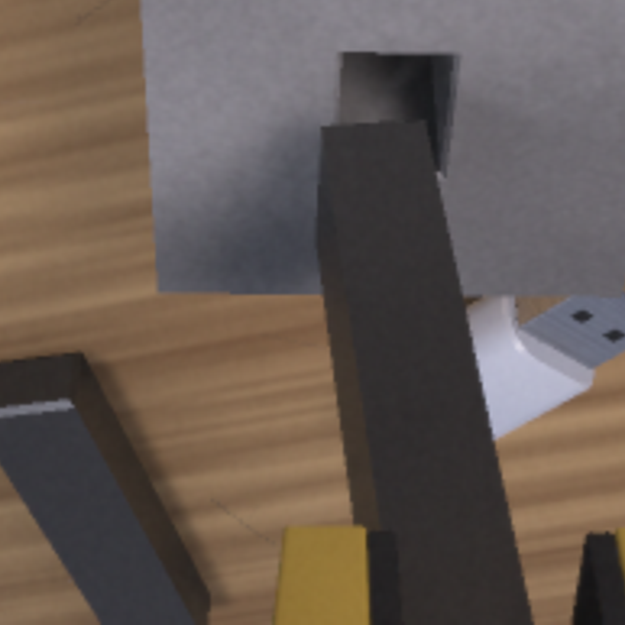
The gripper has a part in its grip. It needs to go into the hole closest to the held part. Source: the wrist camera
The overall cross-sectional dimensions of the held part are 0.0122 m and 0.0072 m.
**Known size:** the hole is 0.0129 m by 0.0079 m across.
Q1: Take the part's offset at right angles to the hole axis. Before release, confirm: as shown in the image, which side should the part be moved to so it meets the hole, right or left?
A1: Right

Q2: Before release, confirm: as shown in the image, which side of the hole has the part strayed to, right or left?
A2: Left

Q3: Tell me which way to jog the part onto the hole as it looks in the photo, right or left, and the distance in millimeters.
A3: Right, 2.0 millimeters

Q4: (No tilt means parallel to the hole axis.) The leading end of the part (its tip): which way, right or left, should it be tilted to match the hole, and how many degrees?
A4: Right, 6°

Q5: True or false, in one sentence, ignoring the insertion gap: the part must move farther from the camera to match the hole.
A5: False, it must not move farther from the camera.
